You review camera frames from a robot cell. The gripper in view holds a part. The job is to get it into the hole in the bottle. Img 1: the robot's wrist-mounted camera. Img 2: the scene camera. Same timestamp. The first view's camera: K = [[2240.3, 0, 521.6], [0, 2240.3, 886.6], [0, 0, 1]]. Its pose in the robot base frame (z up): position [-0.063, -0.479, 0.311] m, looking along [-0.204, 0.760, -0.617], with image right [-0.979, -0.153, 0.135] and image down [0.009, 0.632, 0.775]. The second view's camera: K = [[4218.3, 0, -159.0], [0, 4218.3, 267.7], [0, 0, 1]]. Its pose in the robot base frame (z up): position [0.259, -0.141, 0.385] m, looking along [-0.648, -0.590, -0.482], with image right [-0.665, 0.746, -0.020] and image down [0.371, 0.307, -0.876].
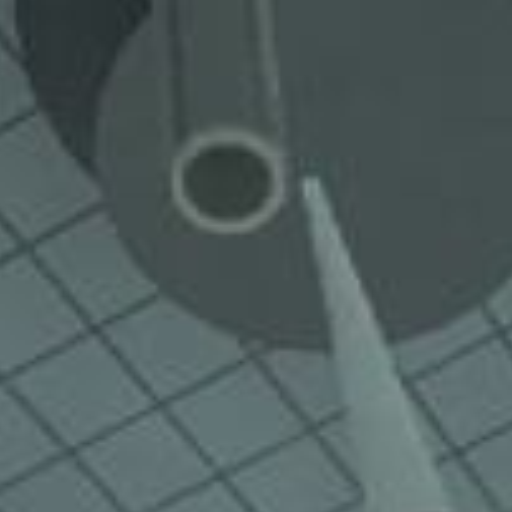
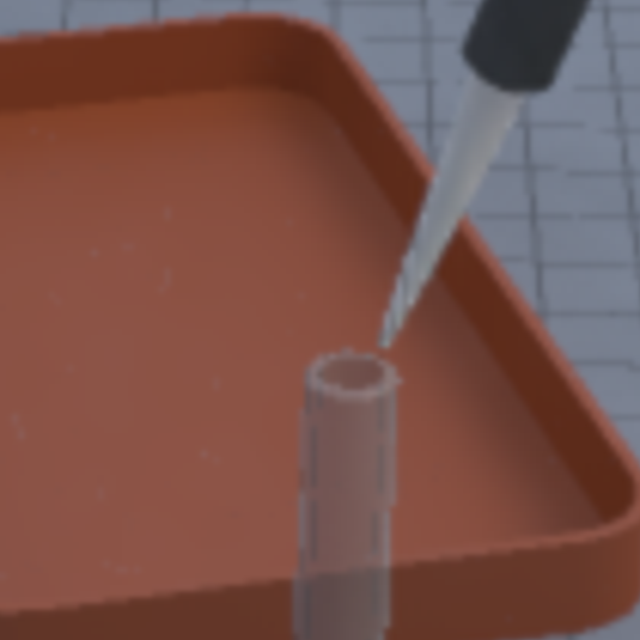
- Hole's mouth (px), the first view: x=227, y=182
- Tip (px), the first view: x=310, y=184
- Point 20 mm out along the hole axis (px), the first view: x=241, y=332
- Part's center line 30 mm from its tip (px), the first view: x=400, y=484
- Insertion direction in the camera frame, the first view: [-0.14, -0.77, 0.62]
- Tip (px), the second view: x=383, y=344
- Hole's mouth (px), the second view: x=351, y=373
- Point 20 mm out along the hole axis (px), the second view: x=358, y=213
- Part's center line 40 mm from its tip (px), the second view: x=517, y=43
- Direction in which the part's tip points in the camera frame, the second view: [-0.30, 0.82, 0.49]
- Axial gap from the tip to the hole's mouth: 0.4 mm
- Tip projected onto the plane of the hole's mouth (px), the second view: x=382, y=347
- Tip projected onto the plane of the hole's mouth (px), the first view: x=310, y=181
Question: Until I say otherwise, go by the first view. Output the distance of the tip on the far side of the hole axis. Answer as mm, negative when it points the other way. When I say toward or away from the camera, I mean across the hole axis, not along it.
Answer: 0.6
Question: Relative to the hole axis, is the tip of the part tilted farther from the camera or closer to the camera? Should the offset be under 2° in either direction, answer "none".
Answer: Closer
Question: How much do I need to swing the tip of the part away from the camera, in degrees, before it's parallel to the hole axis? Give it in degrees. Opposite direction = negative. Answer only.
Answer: 17
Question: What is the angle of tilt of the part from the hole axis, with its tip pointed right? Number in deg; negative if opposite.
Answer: -8
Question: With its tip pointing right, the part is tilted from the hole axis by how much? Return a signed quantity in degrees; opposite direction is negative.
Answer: -8
